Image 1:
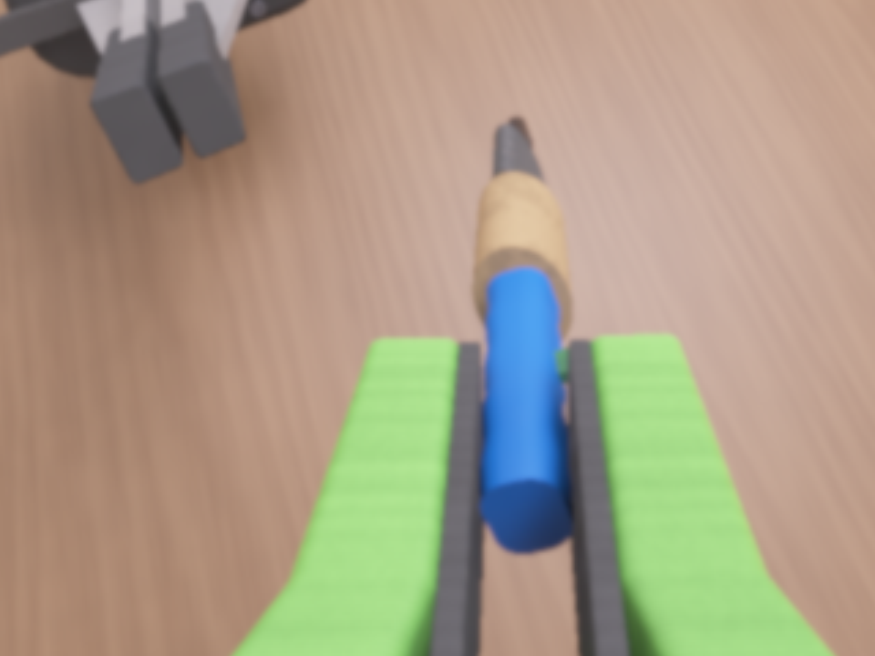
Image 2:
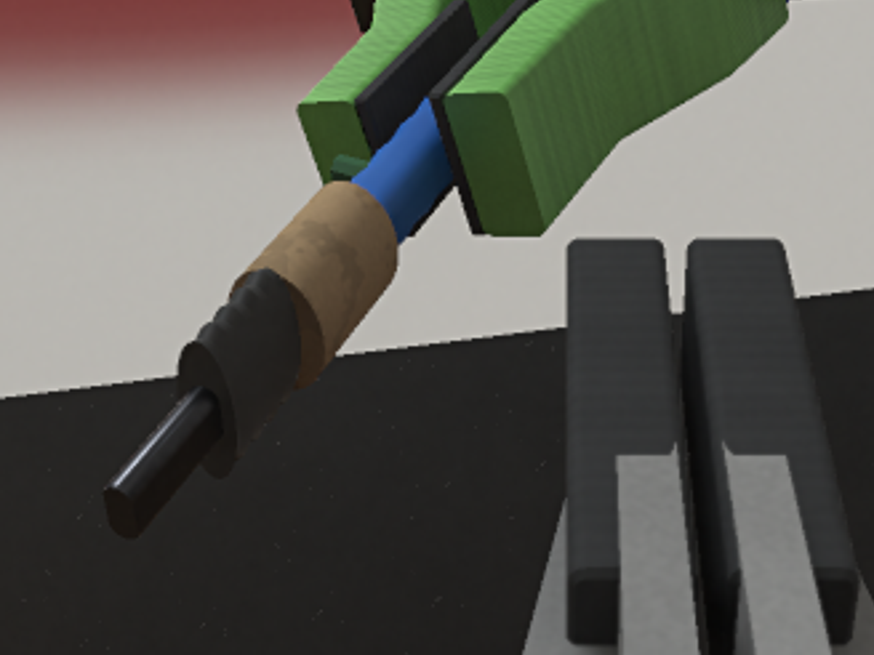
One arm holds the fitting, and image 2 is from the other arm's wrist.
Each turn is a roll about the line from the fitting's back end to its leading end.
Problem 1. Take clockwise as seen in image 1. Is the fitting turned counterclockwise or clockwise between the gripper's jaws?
counterclockwise
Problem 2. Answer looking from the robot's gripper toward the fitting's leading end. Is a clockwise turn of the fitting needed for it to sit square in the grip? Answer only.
yes
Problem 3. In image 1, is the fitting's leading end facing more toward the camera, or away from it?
away
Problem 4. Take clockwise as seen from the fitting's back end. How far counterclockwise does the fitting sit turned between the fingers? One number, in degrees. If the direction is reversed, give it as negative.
17
